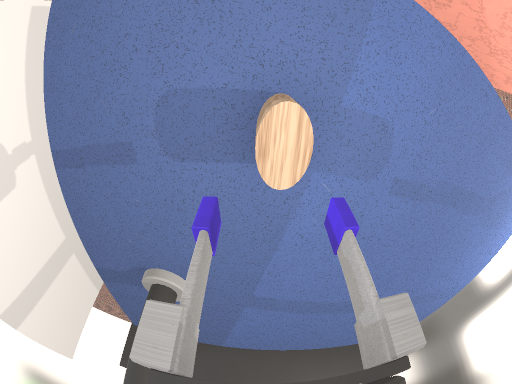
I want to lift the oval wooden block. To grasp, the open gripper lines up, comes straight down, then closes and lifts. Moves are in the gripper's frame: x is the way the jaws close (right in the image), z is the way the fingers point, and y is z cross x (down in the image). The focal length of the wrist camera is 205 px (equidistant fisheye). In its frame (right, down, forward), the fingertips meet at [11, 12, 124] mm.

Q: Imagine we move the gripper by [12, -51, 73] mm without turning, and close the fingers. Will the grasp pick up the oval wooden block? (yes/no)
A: yes
